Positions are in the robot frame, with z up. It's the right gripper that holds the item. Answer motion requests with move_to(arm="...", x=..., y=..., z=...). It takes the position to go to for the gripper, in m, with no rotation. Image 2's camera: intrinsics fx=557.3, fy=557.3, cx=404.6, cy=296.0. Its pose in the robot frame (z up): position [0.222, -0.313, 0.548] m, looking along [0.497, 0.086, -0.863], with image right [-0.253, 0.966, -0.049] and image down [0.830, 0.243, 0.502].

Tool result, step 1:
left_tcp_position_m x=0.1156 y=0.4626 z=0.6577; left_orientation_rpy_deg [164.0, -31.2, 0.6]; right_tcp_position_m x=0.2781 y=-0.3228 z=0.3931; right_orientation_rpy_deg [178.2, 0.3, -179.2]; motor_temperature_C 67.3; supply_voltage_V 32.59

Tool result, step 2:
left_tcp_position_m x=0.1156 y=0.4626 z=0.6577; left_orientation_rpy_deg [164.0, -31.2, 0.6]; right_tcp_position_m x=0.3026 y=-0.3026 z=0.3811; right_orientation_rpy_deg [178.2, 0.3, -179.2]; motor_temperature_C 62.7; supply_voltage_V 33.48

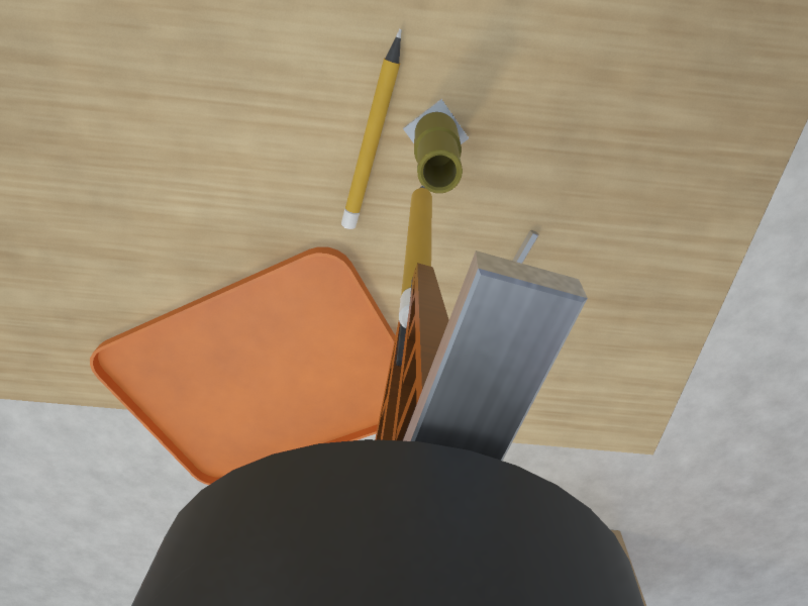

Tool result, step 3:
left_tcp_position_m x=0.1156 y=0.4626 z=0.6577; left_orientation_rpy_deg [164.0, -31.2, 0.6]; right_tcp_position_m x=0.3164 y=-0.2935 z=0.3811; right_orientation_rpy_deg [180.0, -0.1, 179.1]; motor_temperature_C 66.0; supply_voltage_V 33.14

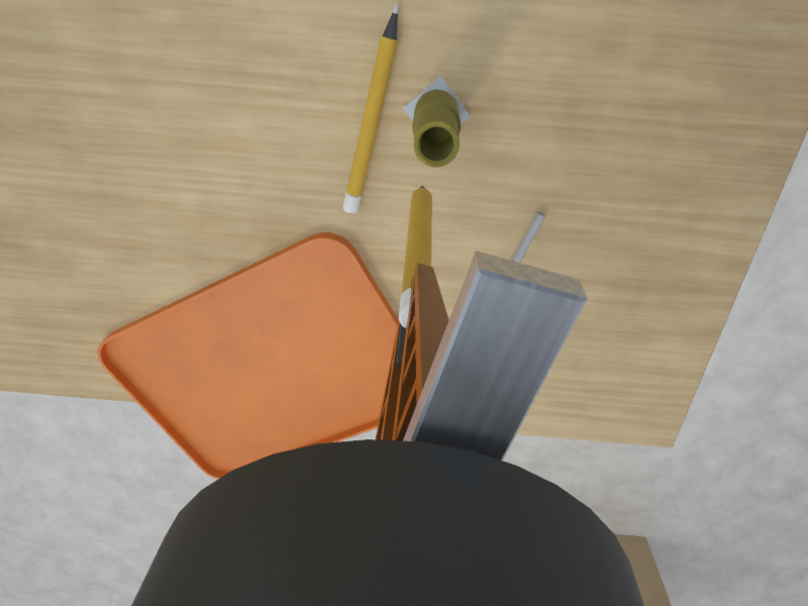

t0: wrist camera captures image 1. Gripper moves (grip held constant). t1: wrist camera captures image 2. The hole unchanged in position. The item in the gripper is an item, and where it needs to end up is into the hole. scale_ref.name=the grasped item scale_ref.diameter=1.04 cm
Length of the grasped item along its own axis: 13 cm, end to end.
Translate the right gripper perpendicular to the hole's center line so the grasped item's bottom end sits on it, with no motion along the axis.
move_to(arm="right", x=0.2947, y=-0.2922, z=0.3811)
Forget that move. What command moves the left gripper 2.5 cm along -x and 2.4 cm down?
move_to(arm="left", x=0.0906, y=0.4626, z=0.6337)
